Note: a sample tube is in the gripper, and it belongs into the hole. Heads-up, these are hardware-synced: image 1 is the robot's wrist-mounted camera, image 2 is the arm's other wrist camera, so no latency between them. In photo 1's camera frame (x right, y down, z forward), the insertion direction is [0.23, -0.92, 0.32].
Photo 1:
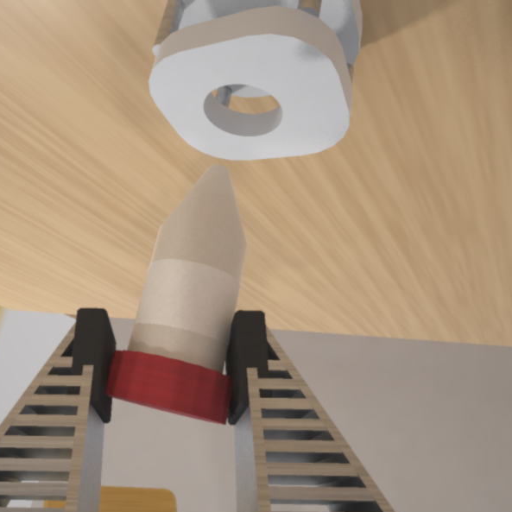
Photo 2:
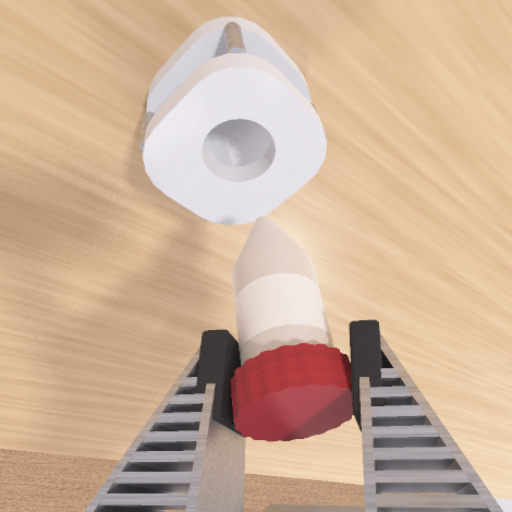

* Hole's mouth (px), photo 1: (242, 112)
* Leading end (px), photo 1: (218, 170)
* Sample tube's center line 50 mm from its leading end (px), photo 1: (169, 383)
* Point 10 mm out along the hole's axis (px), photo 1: (235, 143)
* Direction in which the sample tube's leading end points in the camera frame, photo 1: [0.23, -0.92, 0.32]
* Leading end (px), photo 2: (263, 222)
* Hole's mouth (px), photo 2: (239, 152)
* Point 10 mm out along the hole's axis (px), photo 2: (242, 173)
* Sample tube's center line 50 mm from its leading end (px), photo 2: (294, 391)
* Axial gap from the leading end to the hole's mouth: 23 mm
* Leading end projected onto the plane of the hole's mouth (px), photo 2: (254, 170)
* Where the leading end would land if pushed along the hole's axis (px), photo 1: (237, 91)
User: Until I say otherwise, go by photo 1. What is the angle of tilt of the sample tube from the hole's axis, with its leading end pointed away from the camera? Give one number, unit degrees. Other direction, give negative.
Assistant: 0
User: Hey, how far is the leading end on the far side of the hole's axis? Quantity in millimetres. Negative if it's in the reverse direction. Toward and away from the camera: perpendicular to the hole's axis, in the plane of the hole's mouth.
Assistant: -8
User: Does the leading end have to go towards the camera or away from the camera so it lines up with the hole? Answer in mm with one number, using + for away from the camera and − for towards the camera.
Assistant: +8
